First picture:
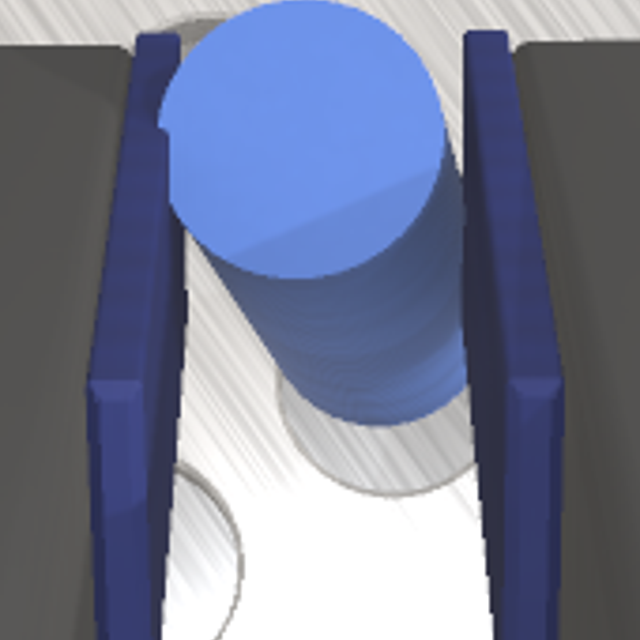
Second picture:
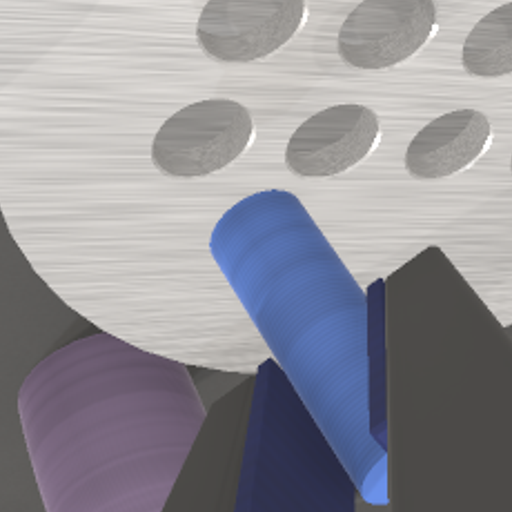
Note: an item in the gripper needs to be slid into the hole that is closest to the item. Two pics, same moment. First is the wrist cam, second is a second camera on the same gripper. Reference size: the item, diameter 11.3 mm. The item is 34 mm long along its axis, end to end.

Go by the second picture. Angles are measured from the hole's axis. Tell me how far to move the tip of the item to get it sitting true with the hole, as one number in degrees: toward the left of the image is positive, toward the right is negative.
-6°

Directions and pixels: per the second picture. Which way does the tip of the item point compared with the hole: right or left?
Left

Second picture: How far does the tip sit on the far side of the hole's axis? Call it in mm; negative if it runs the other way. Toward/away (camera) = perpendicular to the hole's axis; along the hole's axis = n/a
1

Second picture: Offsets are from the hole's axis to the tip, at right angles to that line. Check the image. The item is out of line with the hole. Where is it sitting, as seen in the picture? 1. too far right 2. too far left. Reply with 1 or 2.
1

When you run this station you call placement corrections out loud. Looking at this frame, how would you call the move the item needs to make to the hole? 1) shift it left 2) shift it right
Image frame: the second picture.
1
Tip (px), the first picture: [379, 313]
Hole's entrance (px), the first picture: [392, 378]
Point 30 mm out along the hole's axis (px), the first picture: [406, 275]
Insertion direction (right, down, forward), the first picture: [0.02, 0.29, 0.96]
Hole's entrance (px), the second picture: [204, 140]
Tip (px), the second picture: [256, 229]
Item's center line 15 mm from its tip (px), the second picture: [320, 326]
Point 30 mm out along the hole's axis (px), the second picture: [295, 339]
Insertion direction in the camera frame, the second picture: [-0.37, -0.74, 0.56]
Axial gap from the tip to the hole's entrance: 15 mm
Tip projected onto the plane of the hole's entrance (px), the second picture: [214, 140]
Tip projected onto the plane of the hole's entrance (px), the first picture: [375, 360]
